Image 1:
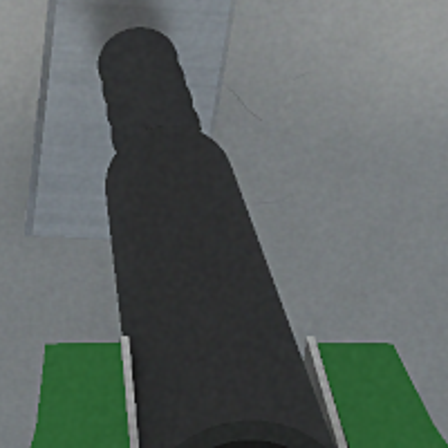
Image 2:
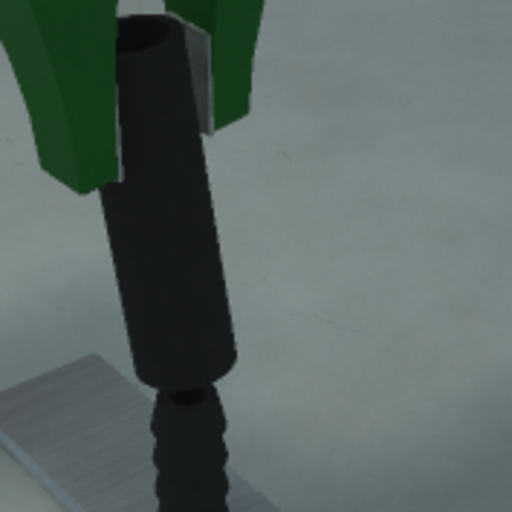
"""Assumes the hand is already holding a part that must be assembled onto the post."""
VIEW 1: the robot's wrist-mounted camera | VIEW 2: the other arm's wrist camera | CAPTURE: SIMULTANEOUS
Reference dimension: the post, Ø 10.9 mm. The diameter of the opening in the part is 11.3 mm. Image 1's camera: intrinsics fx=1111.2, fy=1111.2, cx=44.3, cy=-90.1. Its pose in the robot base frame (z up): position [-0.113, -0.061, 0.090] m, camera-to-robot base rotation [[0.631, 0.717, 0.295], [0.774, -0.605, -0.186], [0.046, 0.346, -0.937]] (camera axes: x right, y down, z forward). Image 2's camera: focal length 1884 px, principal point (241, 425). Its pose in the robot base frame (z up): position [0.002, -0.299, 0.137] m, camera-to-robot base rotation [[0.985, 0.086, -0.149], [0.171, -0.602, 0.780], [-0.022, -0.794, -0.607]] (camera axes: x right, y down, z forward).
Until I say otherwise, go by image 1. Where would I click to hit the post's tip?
(162, 157)

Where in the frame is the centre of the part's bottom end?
(169, 184)

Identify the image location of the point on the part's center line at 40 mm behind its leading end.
(227, 428)

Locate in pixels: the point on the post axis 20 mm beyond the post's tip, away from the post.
(191, 269)

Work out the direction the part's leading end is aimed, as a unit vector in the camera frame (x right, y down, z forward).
[0.00, -0.23, 0.97]

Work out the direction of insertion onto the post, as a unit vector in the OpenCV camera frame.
[-0.05, -0.35, 0.94]

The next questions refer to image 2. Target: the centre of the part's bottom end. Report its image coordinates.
(186, 363)

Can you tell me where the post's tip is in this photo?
(187, 394)

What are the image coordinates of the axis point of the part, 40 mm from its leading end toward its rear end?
(137, 98)

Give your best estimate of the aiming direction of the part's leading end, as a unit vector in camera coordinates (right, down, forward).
[0.14, 0.83, 0.55]

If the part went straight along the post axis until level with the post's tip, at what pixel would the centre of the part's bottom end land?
(187, 394)

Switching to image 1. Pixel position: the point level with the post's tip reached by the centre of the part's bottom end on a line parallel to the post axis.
(162, 158)

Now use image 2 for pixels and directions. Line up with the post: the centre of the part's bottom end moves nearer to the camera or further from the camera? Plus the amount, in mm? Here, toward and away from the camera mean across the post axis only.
0 mm

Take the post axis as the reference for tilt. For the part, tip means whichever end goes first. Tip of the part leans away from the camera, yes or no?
No

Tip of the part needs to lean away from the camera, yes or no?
Yes

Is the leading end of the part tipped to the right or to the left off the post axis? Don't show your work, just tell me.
right

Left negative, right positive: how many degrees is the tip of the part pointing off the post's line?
6°
